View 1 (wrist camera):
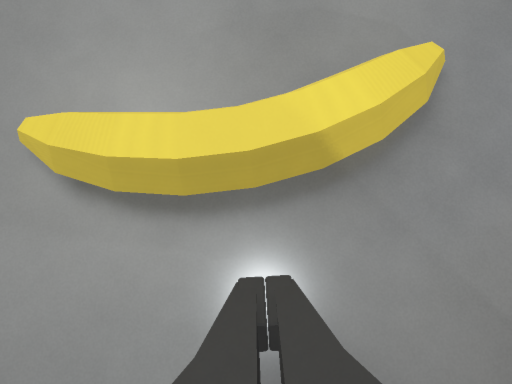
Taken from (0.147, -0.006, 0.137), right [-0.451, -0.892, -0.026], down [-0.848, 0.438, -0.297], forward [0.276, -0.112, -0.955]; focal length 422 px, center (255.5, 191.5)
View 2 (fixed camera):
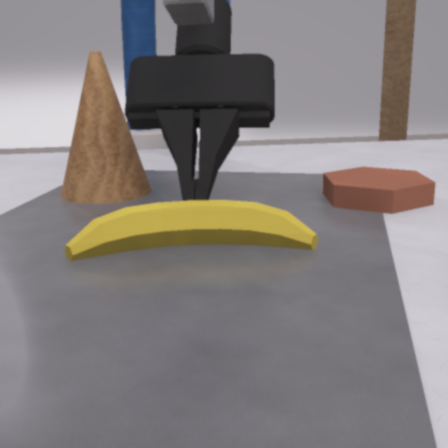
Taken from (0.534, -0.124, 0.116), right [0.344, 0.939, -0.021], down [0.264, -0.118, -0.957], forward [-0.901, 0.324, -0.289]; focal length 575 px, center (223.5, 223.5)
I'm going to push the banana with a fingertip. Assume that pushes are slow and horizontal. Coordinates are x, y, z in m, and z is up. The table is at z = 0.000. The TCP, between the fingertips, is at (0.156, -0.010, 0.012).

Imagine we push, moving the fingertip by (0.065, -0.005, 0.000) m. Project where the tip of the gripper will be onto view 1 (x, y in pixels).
(188, 105)

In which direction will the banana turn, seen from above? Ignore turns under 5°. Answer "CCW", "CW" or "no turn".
CW
